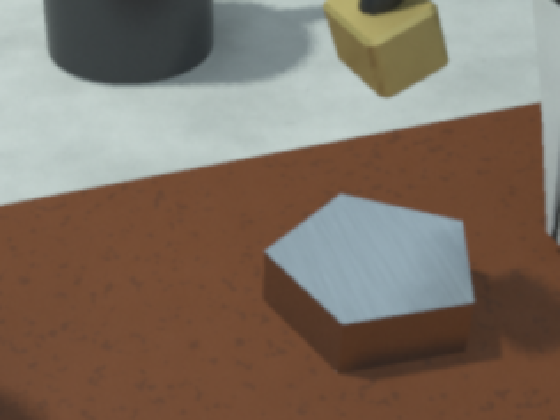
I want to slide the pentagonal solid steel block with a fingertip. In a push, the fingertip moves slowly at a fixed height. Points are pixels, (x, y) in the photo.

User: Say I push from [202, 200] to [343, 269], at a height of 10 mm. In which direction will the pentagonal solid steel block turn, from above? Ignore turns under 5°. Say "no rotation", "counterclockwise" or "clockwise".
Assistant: no rotation

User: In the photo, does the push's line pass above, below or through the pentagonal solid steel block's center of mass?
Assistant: Through it
